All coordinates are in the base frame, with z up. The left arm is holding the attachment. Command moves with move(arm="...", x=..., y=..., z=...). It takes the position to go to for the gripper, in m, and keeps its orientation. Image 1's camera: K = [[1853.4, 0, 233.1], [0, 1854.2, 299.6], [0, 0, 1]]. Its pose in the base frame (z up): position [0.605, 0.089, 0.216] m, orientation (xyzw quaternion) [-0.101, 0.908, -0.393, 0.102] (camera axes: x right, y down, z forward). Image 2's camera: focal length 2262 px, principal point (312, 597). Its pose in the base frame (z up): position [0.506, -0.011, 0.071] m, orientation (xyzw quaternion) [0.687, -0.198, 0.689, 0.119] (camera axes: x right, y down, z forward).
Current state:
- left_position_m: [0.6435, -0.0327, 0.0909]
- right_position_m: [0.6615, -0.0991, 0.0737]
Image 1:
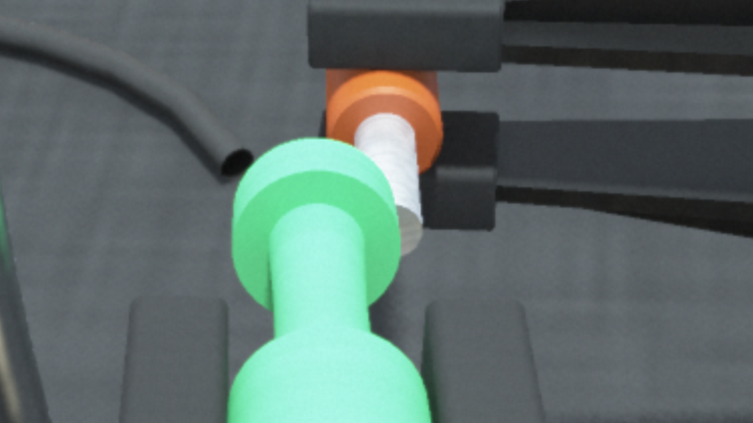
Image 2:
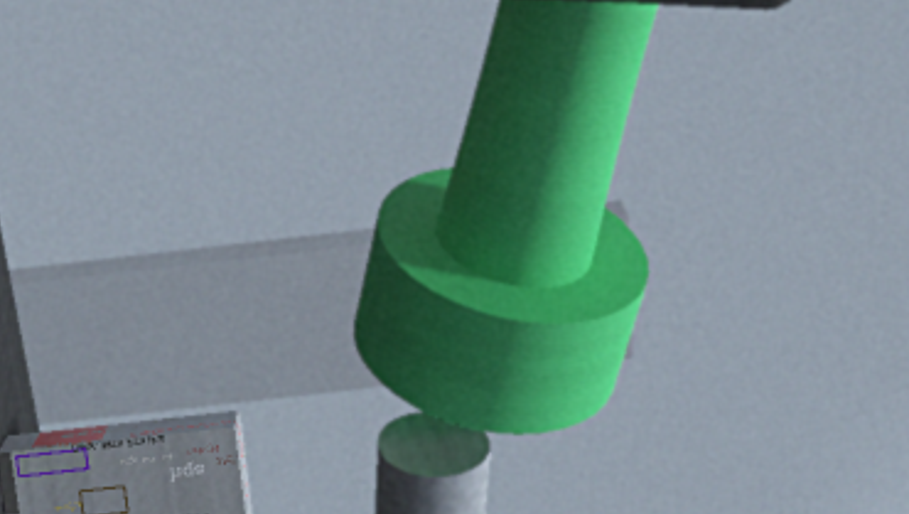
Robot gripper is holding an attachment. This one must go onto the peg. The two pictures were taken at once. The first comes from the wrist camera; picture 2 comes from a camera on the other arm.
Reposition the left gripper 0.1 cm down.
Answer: move(arm="left", x=0.6435, y=-0.0327, z=0.0899)
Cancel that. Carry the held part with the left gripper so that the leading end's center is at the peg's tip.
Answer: move(arm="left", x=0.6357, y=-0.0356, z=0.0866)
